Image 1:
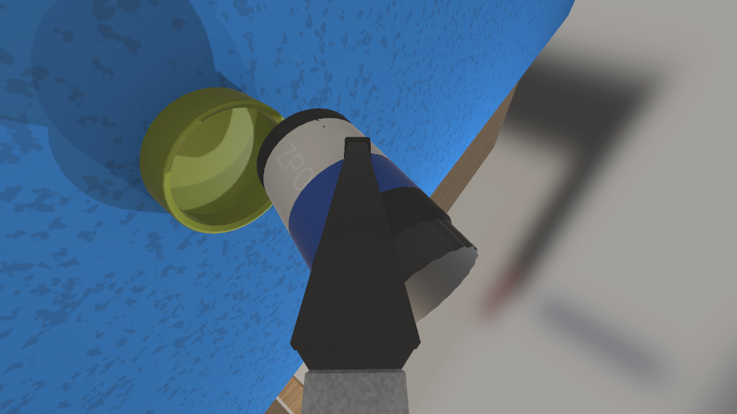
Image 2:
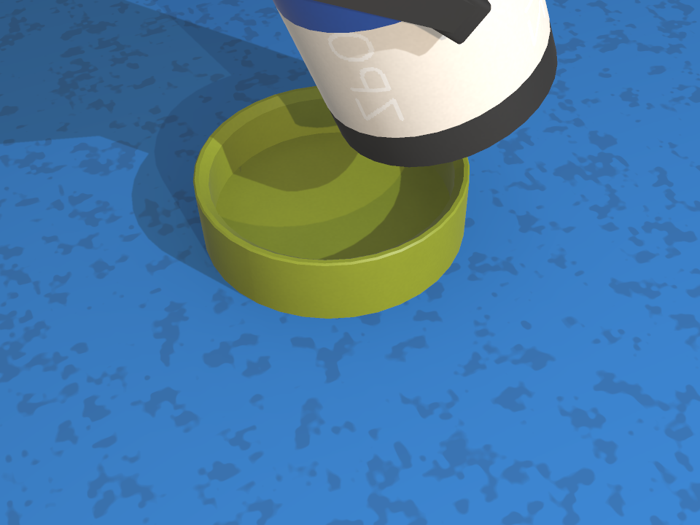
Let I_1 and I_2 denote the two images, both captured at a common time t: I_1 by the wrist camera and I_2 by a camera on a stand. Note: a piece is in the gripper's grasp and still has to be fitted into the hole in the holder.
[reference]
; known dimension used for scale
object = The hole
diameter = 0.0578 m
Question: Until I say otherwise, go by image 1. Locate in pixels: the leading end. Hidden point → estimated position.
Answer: [309, 156]
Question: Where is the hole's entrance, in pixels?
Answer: [241, 172]
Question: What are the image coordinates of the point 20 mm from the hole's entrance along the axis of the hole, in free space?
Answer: [270, 192]
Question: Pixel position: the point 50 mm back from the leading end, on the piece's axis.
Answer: [363, 226]
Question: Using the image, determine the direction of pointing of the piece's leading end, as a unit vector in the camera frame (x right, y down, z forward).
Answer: [-0.53, -0.64, 0.55]
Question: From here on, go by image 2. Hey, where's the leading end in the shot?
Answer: [445, 88]
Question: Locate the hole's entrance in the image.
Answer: [331, 164]
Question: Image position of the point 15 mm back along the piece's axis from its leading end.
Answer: [425, 36]
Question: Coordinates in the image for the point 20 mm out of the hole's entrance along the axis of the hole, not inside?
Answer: [327, 93]
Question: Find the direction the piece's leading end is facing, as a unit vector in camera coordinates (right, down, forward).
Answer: [0.35, 0.59, 0.73]
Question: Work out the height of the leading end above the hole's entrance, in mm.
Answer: 15.8 mm
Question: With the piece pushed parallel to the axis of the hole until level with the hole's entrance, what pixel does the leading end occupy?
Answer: [441, 143]
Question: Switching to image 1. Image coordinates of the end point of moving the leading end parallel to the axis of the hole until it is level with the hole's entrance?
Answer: [286, 143]
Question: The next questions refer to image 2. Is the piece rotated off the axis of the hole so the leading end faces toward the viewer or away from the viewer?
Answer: away
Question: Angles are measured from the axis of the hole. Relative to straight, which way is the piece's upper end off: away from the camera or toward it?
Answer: Its upper end is off toward the camera.
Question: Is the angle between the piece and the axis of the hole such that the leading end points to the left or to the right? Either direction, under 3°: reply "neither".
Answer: right
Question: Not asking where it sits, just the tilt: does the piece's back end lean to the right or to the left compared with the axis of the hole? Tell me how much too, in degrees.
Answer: left, 19°
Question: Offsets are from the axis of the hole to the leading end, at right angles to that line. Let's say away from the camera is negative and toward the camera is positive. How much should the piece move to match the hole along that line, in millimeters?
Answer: +7.8 mm
